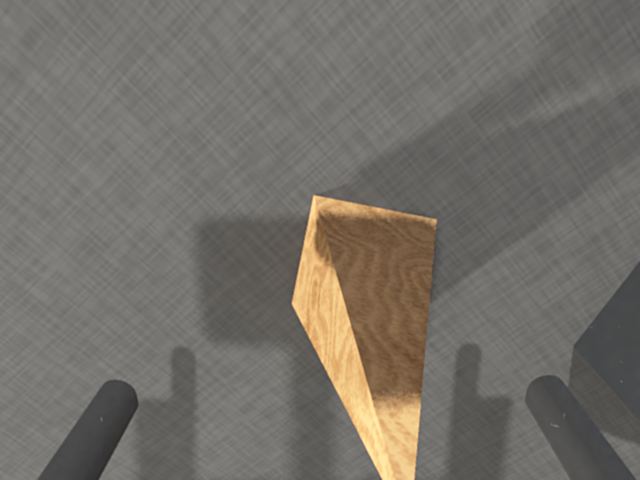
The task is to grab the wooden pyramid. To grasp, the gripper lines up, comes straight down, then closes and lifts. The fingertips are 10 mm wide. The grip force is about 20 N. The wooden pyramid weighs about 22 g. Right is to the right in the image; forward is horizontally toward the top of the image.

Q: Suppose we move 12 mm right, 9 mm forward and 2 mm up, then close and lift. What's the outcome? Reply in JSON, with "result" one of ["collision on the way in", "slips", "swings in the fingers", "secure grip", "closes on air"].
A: {"result": "secure grip"}

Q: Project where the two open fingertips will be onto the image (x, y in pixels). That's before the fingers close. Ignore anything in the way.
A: (184, 373) and (598, 368)

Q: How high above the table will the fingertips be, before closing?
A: 49 mm

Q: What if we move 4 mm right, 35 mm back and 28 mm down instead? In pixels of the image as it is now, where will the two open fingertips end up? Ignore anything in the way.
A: (203, 421) and (477, 418)

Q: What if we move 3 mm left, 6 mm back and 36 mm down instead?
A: (180, 327) and (460, 323)
